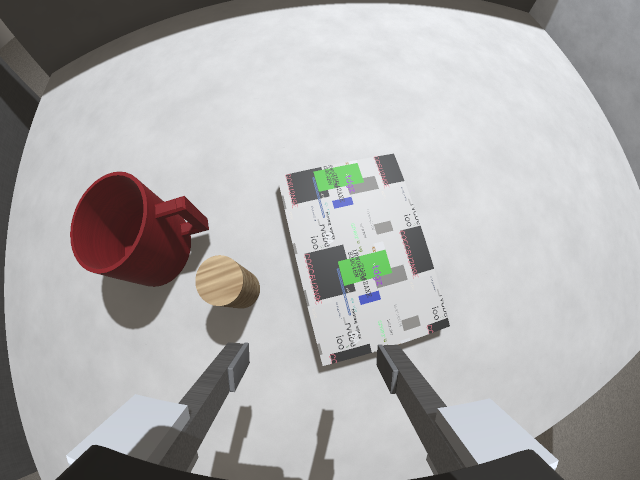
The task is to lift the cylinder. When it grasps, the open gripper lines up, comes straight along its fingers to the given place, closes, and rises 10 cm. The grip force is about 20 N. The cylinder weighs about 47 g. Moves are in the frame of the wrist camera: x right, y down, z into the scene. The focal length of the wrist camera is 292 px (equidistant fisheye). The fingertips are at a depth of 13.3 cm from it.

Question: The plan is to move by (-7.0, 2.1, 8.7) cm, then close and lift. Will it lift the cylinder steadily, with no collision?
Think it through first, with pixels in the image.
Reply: Open fingertips: (194, 331) and (266, 336)
Their height above the table: 4.4 cm
Way in: clear.
Between the pads: nothing. They close 1.8 cm to the side of it.
Answer: No

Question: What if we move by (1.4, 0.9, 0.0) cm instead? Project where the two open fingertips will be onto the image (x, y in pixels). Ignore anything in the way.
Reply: (278, 370) and (402, 369)

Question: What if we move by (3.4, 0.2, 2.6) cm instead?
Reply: (320, 341) and (424, 338)

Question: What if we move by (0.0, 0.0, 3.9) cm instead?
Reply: (264, 329) and (364, 330)

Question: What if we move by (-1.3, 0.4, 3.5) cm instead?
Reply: (241, 337) and (343, 340)

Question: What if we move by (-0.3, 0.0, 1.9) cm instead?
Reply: (251, 340) and (364, 342)

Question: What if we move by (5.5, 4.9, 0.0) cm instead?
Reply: (358, 433) and (462, 420)

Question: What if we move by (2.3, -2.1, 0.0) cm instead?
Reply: (295, 312) and (424, 311)

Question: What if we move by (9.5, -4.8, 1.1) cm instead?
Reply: (437, 252) and (526, 252)
